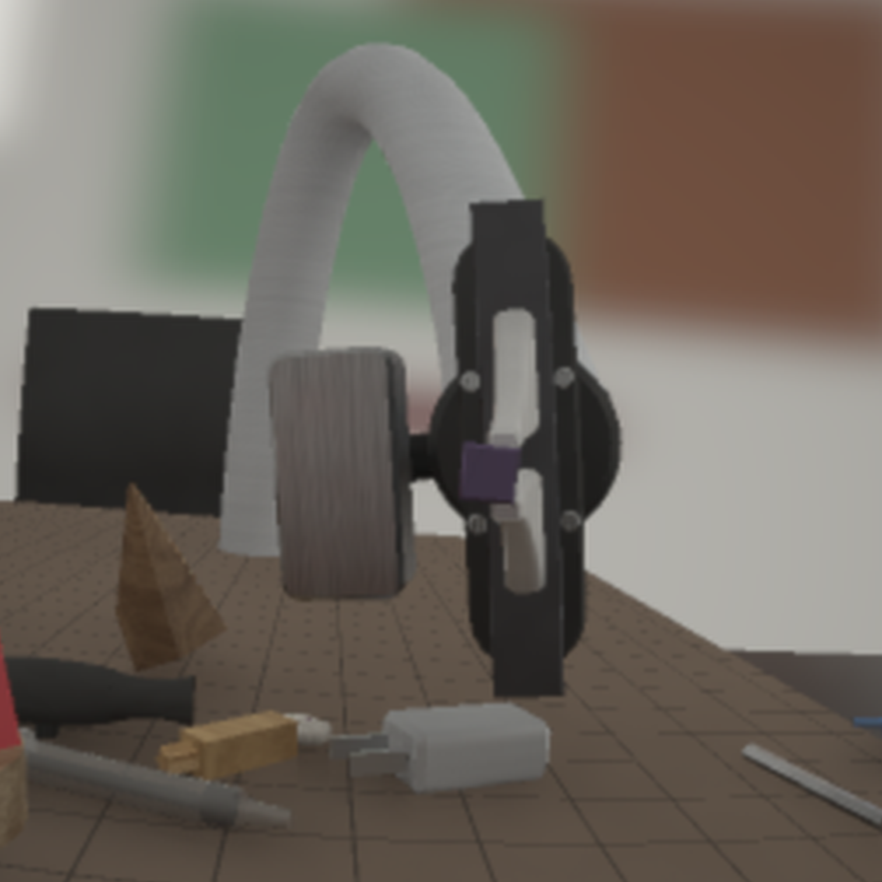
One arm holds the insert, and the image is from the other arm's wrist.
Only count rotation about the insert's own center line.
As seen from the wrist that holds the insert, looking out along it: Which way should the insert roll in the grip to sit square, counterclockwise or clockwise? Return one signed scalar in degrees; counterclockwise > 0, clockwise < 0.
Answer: -9
